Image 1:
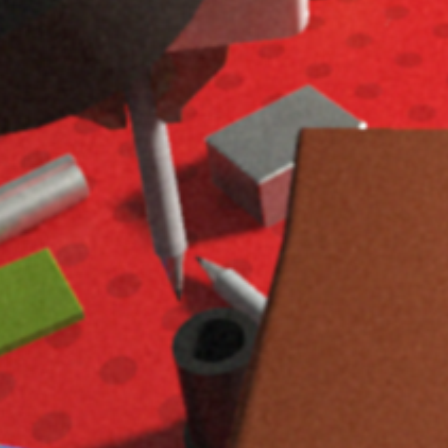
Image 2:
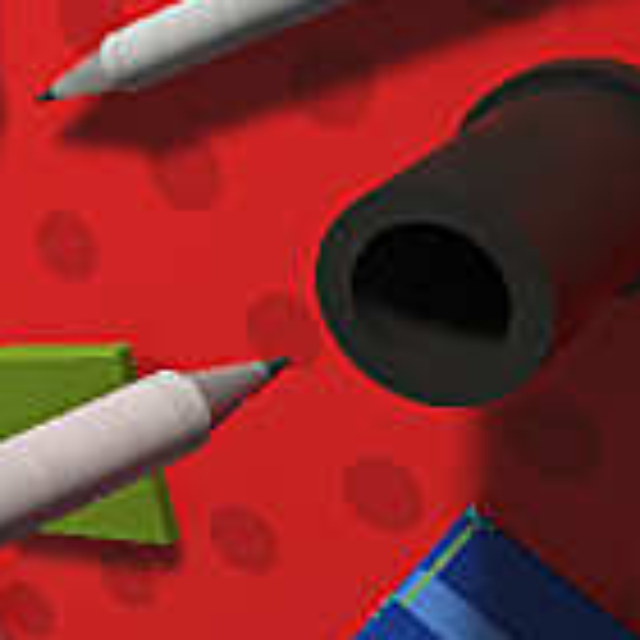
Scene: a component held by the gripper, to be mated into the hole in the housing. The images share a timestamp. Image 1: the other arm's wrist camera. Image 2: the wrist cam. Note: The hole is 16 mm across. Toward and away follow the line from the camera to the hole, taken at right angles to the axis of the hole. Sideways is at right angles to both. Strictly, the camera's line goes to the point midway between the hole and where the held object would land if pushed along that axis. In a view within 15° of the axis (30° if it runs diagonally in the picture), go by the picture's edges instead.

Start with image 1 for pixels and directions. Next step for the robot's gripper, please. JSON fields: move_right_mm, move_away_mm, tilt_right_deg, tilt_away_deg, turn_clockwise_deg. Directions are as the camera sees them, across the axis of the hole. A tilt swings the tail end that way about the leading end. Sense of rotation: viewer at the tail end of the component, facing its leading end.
{"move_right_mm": 7.5, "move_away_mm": -11.3, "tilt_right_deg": -1, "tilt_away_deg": -10, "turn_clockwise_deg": 0}
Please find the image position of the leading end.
(179, 300)
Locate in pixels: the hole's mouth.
(215, 340)
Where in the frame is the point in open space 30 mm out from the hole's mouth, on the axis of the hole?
(200, 257)
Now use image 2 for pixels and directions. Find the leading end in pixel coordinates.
(286, 360)
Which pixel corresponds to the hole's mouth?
(428, 297)
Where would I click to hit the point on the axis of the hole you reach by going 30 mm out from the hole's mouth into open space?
(273, 420)
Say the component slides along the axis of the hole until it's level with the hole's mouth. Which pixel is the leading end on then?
(316, 337)
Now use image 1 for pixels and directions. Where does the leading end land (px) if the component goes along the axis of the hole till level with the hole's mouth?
(182, 316)
